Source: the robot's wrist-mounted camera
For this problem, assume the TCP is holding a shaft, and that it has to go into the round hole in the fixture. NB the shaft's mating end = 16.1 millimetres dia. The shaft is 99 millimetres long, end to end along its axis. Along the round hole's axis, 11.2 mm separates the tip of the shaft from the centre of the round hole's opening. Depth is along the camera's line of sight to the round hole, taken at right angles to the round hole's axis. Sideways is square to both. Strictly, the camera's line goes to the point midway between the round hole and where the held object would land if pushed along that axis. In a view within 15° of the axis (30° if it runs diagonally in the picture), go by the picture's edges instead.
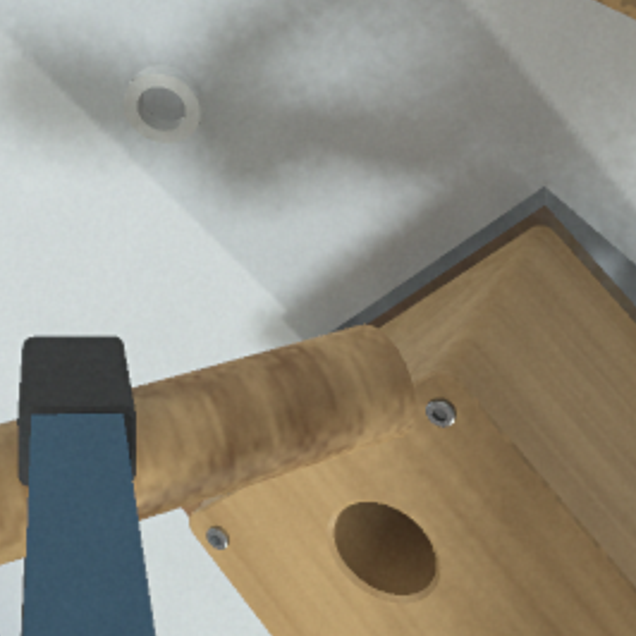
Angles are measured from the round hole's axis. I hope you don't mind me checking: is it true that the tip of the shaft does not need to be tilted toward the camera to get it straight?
Yes

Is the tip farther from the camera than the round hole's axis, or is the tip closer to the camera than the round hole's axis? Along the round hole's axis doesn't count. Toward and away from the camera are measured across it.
closer

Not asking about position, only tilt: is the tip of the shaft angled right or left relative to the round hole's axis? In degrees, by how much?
right, 30°

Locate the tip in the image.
(378, 381)

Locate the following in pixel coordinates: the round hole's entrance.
(381, 551)

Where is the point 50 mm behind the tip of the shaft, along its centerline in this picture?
(41, 480)

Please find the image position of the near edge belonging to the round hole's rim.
(405, 518)

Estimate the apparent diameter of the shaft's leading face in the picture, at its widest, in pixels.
119 px

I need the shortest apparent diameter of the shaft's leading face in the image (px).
61 px

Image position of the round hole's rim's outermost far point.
(359, 583)

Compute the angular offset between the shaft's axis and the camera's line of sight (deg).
59°

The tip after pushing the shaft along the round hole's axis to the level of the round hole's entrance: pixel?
(404, 347)

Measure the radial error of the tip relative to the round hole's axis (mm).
37 mm
